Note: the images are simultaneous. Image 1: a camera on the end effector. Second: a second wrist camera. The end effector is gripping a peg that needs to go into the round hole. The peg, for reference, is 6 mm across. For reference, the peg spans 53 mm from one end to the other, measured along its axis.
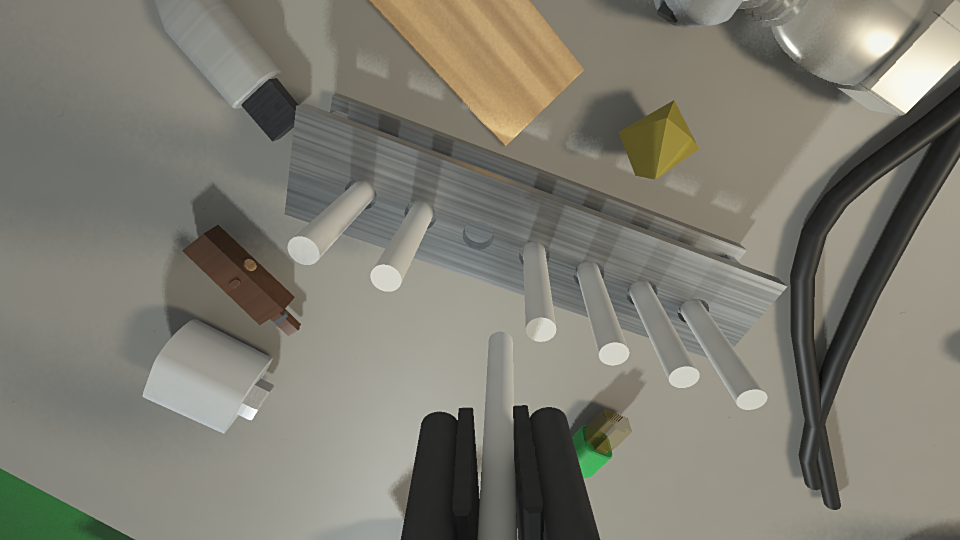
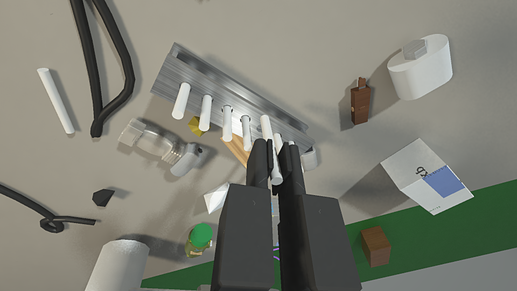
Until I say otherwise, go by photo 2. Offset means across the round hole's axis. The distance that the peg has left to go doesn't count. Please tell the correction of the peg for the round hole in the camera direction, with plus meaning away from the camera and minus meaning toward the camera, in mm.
+21.3 mm
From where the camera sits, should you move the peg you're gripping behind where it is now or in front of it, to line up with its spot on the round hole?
Behind
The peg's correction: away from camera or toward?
Away from the camera.
